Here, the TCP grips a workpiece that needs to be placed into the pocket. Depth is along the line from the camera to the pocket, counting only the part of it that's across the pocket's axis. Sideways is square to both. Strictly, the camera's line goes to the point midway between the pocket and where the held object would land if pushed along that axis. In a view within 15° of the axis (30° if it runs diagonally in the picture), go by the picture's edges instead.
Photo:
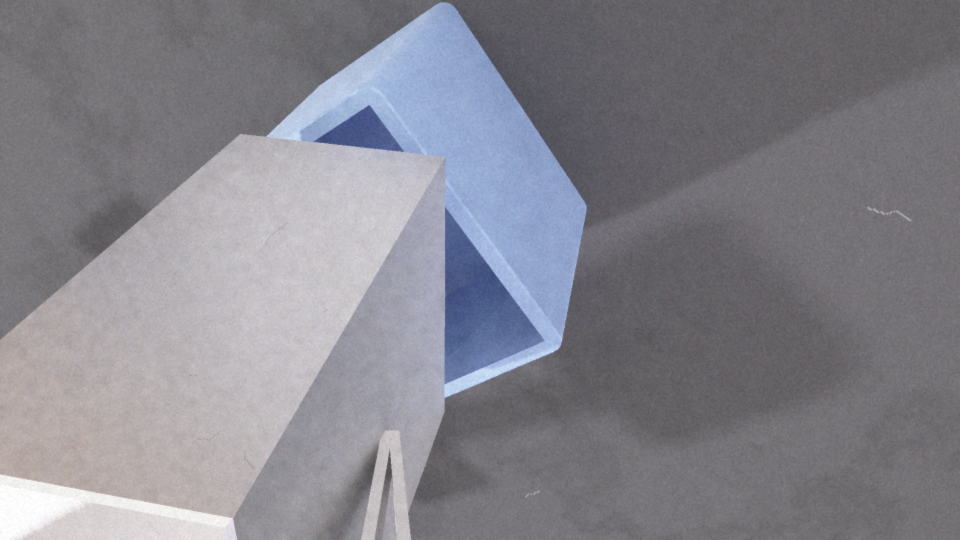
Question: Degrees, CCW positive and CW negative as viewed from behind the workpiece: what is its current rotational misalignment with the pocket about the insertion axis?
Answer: -36°
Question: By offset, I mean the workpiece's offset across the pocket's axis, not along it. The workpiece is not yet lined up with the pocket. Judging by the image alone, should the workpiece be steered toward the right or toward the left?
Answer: Toward the right
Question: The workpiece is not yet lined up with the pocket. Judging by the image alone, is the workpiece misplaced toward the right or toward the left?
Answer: Toward the left
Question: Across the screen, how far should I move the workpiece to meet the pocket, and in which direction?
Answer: 4.7 mm to the right
